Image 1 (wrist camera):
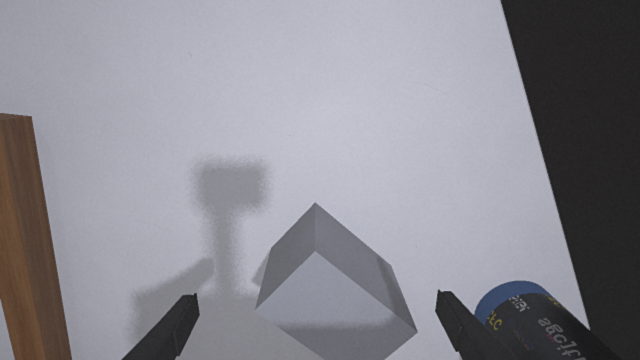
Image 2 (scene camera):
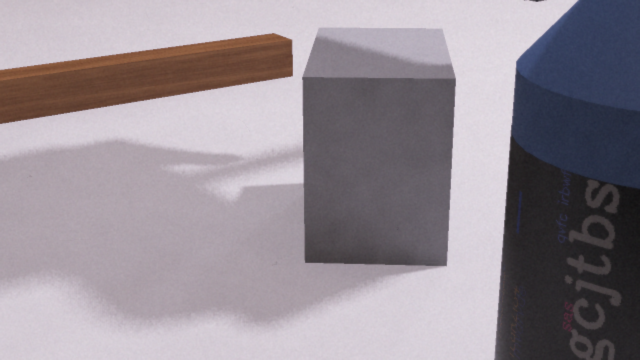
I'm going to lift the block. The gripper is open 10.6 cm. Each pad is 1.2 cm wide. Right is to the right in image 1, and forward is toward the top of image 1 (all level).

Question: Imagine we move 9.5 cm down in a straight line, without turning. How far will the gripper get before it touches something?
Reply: About 8.6 cm
